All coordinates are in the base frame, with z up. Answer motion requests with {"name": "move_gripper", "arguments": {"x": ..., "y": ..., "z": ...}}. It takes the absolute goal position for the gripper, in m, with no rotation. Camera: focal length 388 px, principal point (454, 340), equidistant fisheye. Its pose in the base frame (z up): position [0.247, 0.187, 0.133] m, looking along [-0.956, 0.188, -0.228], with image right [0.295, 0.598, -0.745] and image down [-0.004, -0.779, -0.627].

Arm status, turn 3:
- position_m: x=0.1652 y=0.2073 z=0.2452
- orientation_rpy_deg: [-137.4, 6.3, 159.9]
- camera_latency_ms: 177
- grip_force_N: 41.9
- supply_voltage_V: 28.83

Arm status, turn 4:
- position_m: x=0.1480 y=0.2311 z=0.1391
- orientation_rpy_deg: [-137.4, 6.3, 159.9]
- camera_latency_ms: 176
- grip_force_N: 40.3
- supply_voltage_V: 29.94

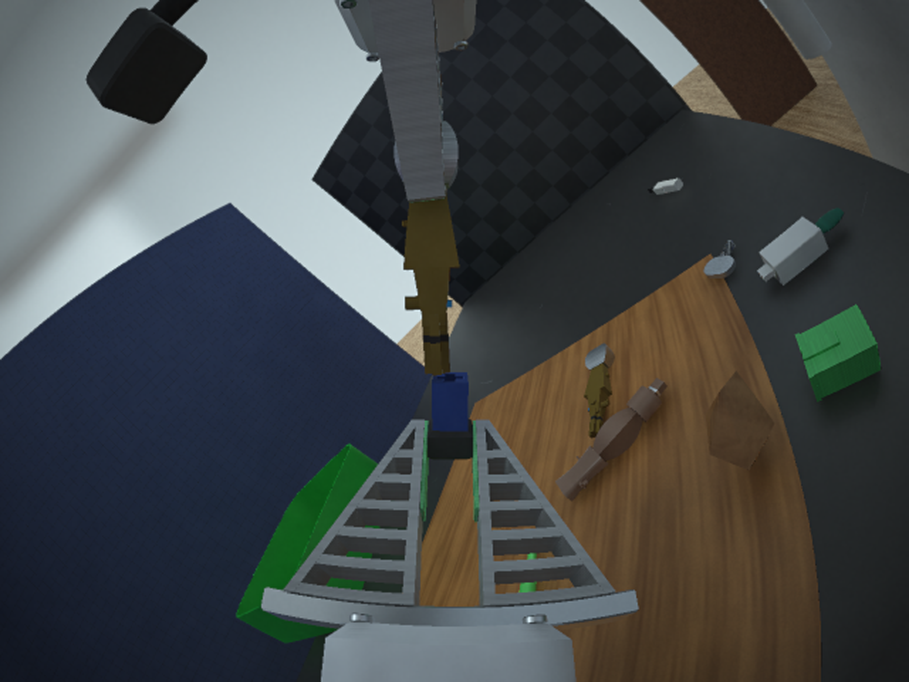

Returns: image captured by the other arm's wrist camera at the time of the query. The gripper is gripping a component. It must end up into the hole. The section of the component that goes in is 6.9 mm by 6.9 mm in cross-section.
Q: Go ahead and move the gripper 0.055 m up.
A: {"name": "move_gripper", "arguments": {"x": 0.1480, "y": 0.2311, "z": 0.1941}}
